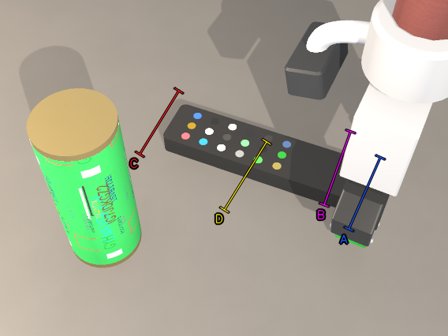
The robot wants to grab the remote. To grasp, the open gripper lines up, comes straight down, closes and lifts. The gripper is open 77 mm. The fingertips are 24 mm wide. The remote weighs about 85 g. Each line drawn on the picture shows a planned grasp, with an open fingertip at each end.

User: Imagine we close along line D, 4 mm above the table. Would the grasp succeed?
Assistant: No
